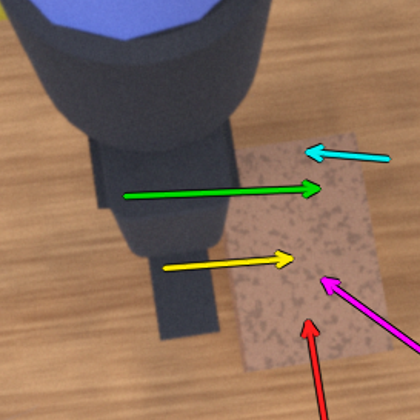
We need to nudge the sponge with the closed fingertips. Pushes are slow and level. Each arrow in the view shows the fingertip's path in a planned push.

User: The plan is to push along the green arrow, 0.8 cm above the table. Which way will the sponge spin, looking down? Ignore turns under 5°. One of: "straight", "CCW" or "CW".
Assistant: CW

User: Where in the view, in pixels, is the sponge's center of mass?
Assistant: (297, 255)

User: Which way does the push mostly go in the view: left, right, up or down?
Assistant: right

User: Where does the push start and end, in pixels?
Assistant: From (125, 196) to (317, 188)
